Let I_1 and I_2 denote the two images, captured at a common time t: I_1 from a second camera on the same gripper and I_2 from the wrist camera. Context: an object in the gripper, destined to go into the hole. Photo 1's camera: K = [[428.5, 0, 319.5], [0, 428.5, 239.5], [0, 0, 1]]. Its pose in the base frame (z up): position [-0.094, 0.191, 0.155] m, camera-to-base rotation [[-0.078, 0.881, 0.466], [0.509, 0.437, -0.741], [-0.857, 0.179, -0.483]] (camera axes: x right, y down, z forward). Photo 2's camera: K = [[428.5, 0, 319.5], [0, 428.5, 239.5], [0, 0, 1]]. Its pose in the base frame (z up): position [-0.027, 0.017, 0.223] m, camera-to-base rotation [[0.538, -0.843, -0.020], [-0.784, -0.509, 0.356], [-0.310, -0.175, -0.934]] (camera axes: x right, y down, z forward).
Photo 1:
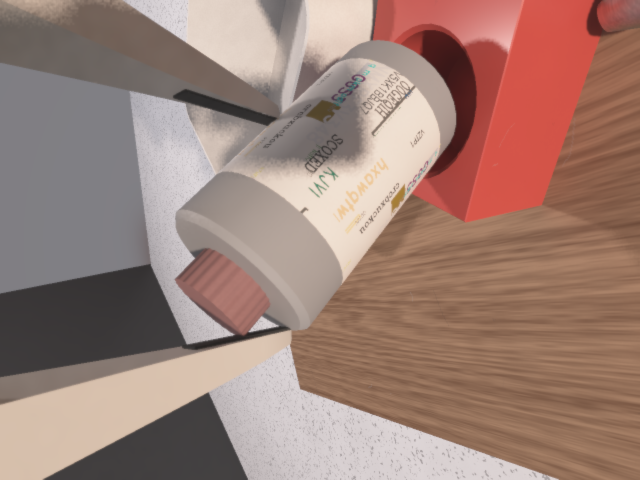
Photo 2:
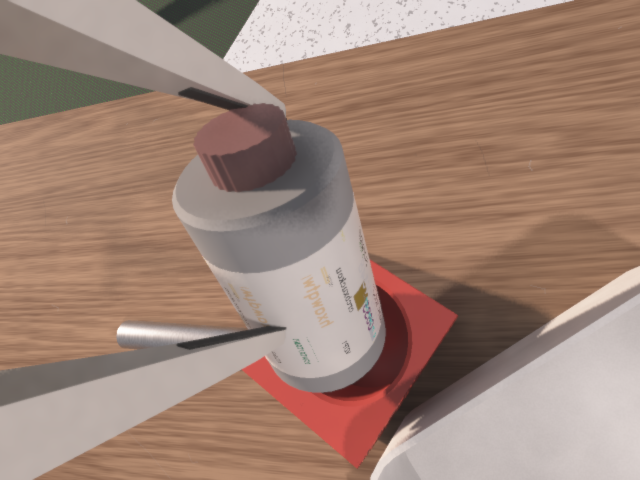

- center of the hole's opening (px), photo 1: [416, 105]
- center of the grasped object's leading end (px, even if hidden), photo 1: [395, 103]
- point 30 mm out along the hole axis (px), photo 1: [357, 107]
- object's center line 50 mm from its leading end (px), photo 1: [318, 187]
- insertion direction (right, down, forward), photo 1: [0.86, -0.18, 0.48]
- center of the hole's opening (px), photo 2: [345, 337]
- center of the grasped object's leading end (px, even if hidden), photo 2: [326, 337]
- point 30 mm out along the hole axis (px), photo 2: [326, 340]
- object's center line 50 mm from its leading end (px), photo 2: [293, 260]
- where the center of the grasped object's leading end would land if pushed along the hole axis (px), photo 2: [336, 336]
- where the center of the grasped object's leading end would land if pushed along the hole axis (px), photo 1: [424, 102]
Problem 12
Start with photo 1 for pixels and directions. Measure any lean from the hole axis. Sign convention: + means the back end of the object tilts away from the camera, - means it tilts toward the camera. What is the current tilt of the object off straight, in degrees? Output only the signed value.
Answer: -13.4
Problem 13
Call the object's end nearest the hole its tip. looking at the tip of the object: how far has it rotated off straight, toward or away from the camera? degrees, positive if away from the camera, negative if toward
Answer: +13.4°
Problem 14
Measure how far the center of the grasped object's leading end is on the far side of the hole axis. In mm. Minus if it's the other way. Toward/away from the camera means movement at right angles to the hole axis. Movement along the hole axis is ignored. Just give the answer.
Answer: -4.6
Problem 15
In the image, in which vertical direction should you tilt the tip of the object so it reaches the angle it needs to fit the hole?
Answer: Down
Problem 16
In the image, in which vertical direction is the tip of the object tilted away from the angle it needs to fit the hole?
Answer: Up
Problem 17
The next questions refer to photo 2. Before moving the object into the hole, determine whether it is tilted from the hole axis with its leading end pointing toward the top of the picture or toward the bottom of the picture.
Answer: down
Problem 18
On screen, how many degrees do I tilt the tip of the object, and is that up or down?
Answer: 33.9°, up
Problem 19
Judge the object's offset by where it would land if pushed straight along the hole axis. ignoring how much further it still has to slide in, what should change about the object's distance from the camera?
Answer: make it closer
